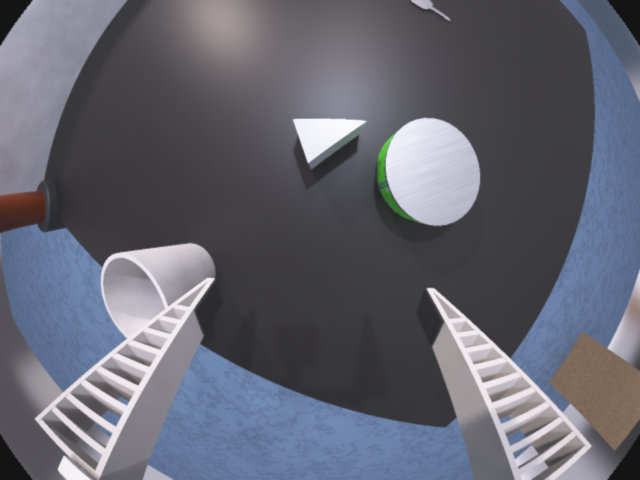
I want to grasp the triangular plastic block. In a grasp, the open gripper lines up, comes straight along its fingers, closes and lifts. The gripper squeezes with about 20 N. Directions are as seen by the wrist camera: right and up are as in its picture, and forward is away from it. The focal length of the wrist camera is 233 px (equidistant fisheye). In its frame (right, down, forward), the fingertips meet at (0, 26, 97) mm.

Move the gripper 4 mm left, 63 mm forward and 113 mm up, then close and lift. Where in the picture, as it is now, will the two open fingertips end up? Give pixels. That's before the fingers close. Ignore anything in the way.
(255, 124) and (373, 127)

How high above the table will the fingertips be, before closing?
28 mm

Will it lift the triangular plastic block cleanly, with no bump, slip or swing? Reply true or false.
true

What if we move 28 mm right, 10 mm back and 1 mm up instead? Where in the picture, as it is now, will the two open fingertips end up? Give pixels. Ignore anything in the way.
(274, 297) and (480, 298)

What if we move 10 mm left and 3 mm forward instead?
(204, 288) and (397, 300)

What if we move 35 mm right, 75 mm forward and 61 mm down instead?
(306, 345) and (414, 344)

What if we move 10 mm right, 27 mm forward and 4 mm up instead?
(256, 275) and (417, 281)

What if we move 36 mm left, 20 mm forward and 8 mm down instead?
(181, 294) and (338, 309)

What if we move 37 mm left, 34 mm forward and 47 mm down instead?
(197, 343) and (333, 360)

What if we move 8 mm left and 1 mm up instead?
(204, 288) and (403, 300)

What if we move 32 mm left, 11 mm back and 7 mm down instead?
(153, 304) and (354, 328)
